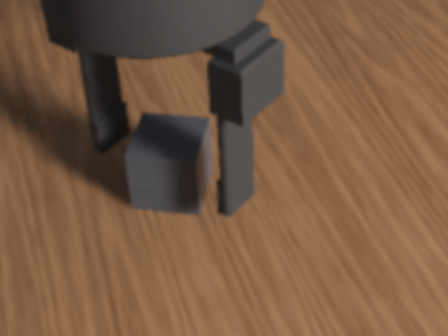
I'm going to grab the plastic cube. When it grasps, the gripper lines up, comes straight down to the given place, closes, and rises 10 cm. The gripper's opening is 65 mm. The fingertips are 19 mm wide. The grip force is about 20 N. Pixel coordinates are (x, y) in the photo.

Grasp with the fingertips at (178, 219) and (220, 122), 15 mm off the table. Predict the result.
It's held firmly, and lifts cleanly.
